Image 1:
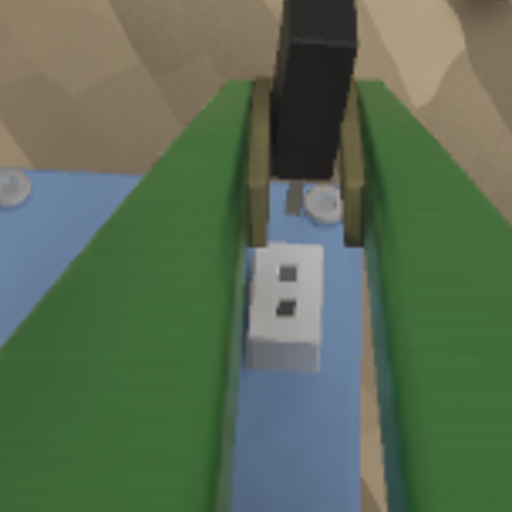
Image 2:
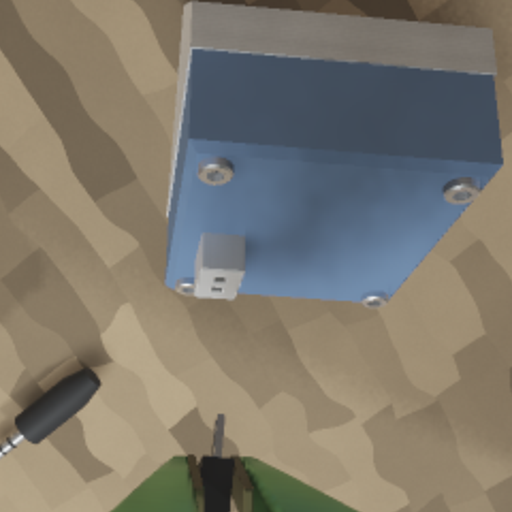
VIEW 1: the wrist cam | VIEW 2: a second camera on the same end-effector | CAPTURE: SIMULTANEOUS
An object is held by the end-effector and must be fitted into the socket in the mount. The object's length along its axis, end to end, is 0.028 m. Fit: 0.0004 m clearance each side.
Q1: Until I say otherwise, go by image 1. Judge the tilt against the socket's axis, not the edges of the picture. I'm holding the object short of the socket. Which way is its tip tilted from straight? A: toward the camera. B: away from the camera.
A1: A

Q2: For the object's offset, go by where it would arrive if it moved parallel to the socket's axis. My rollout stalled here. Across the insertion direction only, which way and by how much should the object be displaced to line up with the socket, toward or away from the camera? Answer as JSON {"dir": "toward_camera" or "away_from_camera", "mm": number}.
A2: {"dir": "away_from_camera", "mm": 5}

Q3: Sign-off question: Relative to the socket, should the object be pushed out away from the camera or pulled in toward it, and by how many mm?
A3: Out away from the camera, 5 mm

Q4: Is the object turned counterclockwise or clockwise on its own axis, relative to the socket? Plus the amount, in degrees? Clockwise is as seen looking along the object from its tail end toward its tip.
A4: counterclockwise, 2.2 degrees

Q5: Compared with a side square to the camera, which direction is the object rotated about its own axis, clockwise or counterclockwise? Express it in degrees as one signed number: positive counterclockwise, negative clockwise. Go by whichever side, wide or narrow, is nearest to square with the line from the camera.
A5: 7.5

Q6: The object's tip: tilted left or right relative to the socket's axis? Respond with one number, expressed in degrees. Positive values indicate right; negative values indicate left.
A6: -3.5
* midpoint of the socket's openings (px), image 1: (287, 289)
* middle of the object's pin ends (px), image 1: (291, 190)
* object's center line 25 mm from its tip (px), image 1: (318, 23)
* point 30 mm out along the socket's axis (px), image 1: (296, 154)
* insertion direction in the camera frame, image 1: [-0.04, 0.62, 0.78]
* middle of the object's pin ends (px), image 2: (220, 417)
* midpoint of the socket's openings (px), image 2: (218, 285)
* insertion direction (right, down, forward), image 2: [0.04, -0.94, 0.33]
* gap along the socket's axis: 31 mm
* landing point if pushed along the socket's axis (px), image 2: (223, 275)
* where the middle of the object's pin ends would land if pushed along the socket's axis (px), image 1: (283, 327)

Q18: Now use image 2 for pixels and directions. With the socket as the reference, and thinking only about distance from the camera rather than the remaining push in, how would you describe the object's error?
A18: Closer to the camera than the target

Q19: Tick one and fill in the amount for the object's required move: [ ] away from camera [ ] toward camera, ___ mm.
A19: Away from camera, 5 mm
